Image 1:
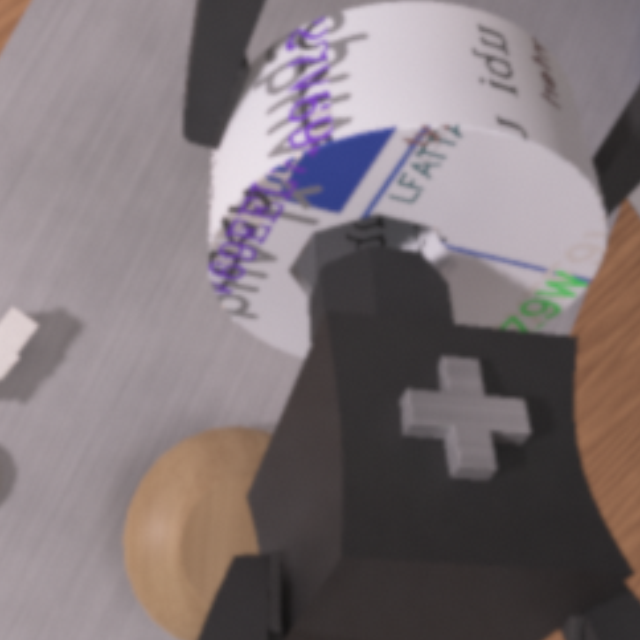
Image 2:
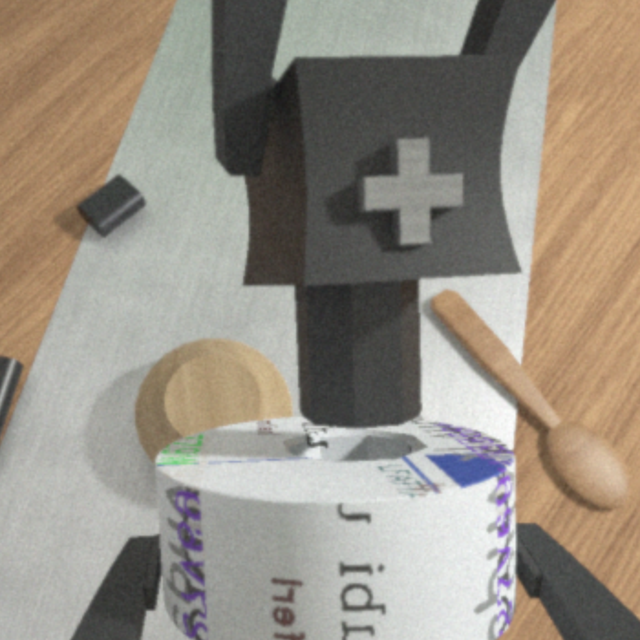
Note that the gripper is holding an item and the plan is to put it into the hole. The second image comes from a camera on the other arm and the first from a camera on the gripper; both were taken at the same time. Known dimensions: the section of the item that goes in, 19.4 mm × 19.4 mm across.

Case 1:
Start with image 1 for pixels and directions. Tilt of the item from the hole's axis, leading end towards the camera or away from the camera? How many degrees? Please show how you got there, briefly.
If it were straight, the item would be seen about 54° from end-on
It's seen about 54° from end-on
Its tail end leans 54 - 54 = 0°
=> 0°
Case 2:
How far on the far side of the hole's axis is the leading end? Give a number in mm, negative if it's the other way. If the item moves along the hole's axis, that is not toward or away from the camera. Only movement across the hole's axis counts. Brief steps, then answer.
Image 1: leading end at [377, 286], hole at [372, 268]
Image 2: leading end at [359, 416], hole at [352, 444]
Let g be the gap along the axis, d the offset away from image 1's camera, and s the offset to the right in image 1
s ≈ 0.4 mm
In image 1 it looks 2.7 mm out along the axis: 0.8 g + 0.6 d = 2.7
In image 2 it looks 1.3 mm across the axis (right is positive): -0.61 d - 0.79 s = 1.3
Solving: g = 5.4 mm, d = -2.6 mm
=> -2.6
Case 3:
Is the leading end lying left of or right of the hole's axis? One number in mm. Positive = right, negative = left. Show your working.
Leading end at [377, 286], hole at [372, 268]
Gap along the axis ≈ 5.4 mm
Pushed straight in, it lands at [374, 257]
Its miss has a component of 2.7 px right
Scale that way ≈ 6.55 px/mm
Offset = 2.7 / 6.55 = 0.4 mm
=> 0.4
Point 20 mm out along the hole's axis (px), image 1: [382, 380]
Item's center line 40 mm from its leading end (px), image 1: [403, 543]
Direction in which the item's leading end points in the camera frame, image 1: [-0.03, -0.81, 0.58]
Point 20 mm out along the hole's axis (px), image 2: [349, 332]
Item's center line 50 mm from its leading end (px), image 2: [350, 119]
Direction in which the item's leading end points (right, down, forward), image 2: [0.05, 0.99, 0.12]
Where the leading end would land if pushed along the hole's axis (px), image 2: [360, 447]
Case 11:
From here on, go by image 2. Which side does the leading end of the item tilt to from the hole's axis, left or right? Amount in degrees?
0°
